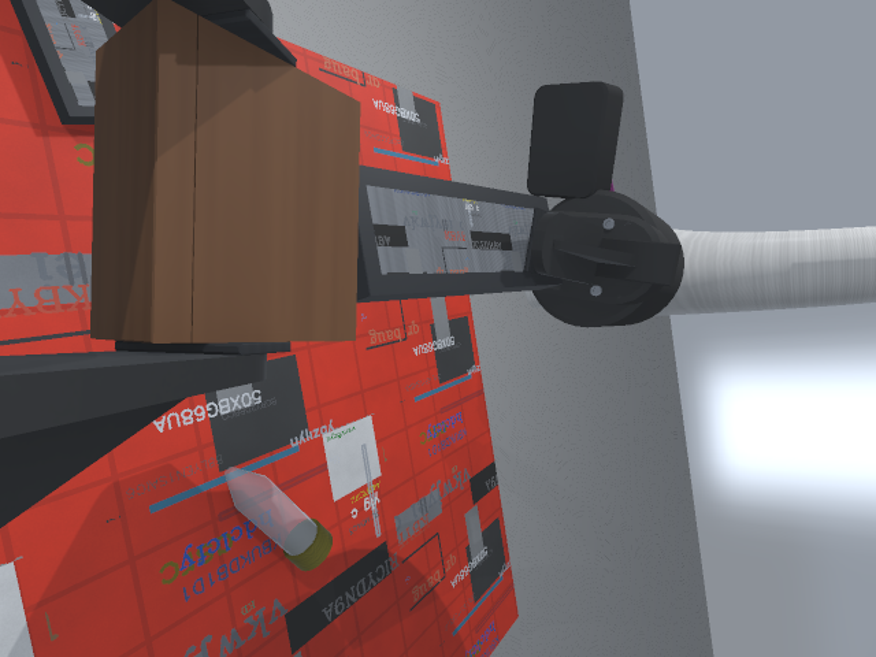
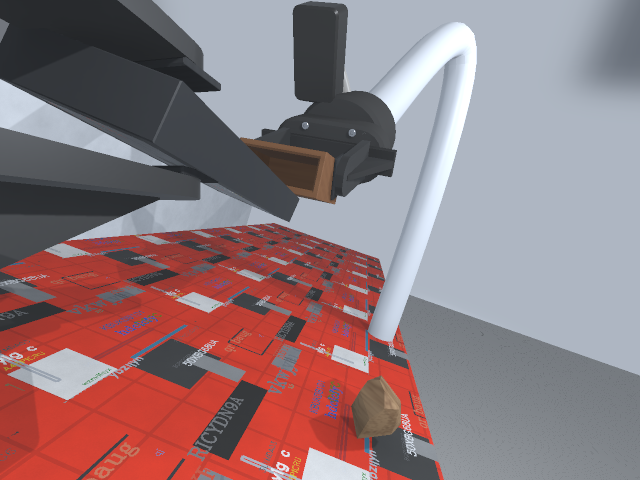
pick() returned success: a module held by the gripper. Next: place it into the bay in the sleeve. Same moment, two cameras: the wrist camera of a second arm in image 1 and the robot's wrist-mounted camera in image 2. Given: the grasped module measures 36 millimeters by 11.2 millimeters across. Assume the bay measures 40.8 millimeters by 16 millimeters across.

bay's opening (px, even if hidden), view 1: (321, 228)
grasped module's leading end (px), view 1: (346, 234)
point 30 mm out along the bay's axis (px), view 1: (411, 248)
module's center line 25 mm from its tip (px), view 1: (414, 238)
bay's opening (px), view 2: (277, 167)
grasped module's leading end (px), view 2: (258, 195)
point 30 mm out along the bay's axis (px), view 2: (249, 154)
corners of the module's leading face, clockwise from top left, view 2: (229, 169), (299, 199), (289, 222), (218, 191)
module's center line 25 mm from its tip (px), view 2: (237, 181)
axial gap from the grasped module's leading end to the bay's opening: 21.6 mm
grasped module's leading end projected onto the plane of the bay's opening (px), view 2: (277, 199)
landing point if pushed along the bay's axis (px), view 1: (278, 219)

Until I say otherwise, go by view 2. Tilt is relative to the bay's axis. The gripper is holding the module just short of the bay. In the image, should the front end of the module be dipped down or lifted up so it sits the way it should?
up

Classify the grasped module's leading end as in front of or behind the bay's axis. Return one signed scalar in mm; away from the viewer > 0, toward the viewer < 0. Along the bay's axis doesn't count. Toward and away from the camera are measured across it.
-5.4

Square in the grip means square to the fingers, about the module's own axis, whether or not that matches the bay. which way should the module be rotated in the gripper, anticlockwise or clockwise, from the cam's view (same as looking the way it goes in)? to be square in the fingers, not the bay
anticlockwise

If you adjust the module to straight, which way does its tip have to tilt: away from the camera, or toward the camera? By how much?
Toward the camera, 6 degrees

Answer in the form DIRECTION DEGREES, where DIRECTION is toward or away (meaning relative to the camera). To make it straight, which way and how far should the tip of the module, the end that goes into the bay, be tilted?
toward 6

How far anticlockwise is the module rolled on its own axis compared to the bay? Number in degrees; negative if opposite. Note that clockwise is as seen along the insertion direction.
-10

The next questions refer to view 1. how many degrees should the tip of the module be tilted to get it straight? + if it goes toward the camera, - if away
+6°
